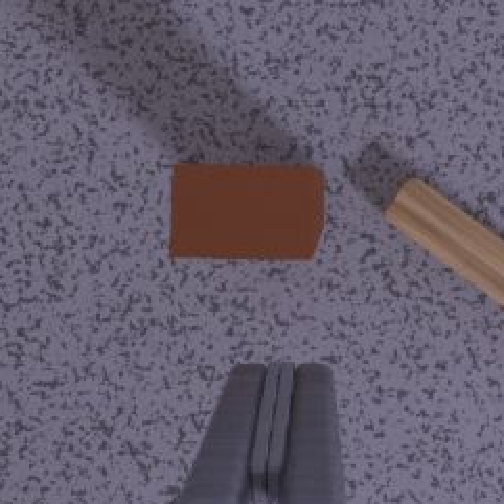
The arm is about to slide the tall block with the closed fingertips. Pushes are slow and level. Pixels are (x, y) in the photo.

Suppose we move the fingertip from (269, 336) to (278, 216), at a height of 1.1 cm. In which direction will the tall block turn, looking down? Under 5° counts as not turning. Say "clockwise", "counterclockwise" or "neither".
neither
